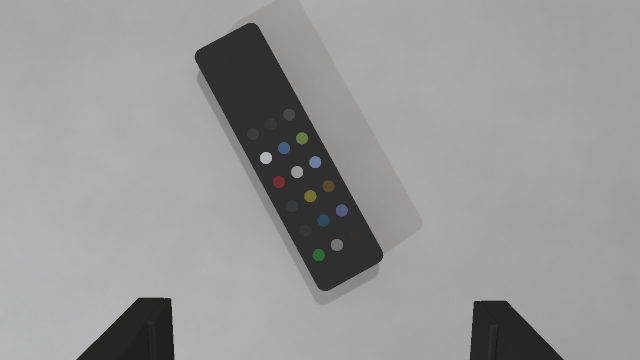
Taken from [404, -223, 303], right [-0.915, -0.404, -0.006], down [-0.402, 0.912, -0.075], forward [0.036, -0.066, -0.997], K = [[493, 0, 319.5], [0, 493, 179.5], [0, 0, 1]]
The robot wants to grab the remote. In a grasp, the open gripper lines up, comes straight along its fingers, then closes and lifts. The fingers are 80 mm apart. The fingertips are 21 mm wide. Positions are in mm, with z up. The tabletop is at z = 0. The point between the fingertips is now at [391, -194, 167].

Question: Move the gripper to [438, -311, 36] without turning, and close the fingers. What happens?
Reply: The fingers miss it, and close on air.
